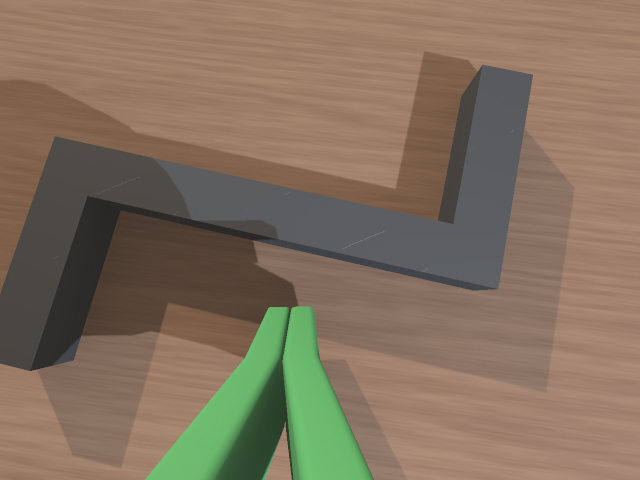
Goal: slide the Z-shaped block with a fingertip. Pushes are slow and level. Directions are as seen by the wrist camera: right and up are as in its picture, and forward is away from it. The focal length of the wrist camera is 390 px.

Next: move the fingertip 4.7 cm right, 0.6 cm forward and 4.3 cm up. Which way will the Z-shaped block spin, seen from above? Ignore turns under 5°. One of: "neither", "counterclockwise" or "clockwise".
counterclockwise

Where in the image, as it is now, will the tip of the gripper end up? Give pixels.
[443, 197]
